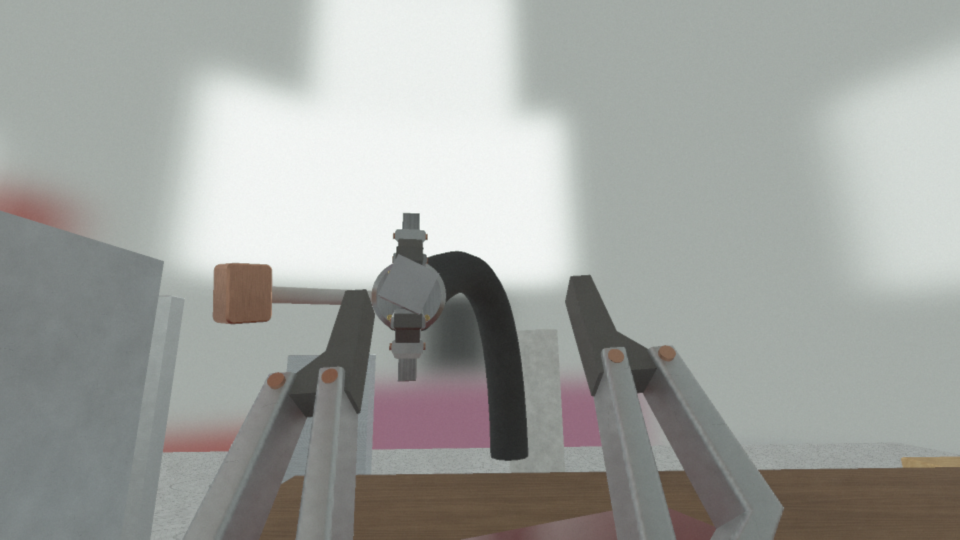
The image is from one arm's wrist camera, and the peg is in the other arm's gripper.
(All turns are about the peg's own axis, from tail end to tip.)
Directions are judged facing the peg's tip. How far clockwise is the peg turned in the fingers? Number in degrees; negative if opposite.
24.4
